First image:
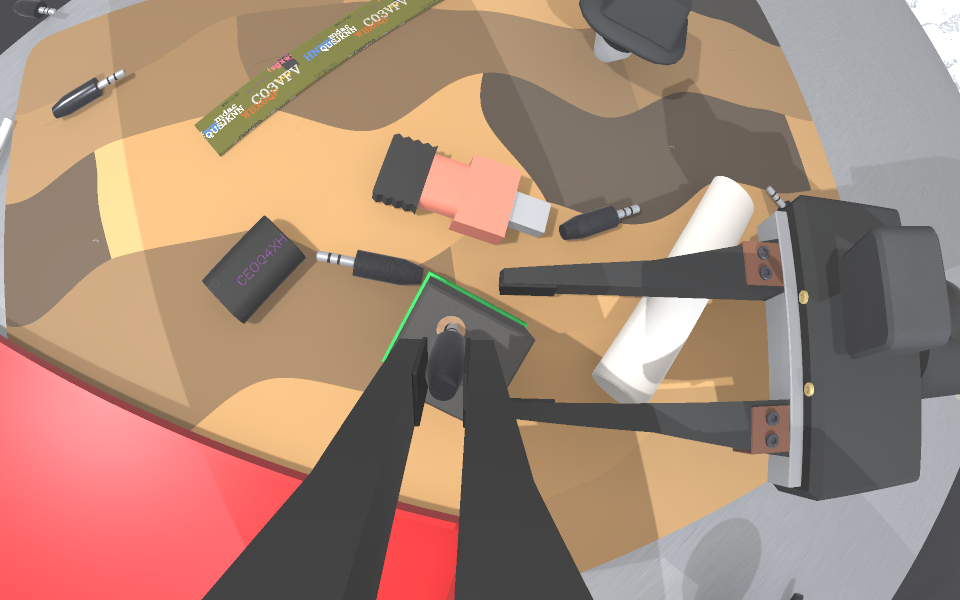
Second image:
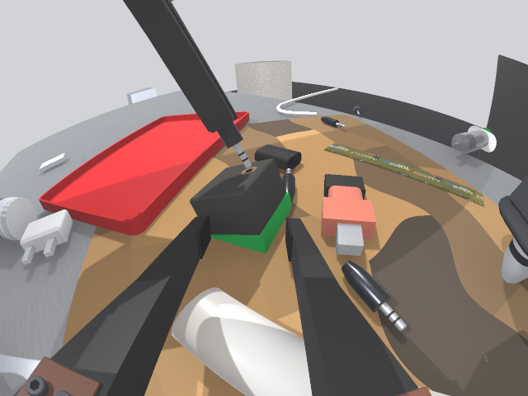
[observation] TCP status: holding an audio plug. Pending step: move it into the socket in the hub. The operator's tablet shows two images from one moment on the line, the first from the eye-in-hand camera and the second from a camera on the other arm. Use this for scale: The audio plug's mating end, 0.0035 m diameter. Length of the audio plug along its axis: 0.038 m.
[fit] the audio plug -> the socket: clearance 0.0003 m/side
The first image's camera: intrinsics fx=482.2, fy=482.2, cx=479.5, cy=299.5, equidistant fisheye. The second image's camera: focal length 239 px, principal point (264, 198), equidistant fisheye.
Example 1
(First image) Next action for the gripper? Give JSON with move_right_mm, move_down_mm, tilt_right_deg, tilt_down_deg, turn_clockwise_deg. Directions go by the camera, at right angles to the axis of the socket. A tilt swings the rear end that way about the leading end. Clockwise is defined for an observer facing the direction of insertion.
{"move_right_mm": -0.5, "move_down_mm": 0.9, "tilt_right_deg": 5, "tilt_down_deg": -9, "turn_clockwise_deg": 0}
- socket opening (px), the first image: (451, 330)
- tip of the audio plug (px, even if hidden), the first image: (452, 328)
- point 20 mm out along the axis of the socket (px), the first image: (452, 346)
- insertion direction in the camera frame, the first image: [-0.08, -0.15, 0.99]
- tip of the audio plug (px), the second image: (249, 167)
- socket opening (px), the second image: (249, 170)
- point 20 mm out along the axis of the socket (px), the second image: (234, 134)
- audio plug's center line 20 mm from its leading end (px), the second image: (229, 133)
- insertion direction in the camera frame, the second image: [0.34, 0.84, 0.42]
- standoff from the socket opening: 2 mm
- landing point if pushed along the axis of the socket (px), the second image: (250, 170)
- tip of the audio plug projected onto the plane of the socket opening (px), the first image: (452, 327)
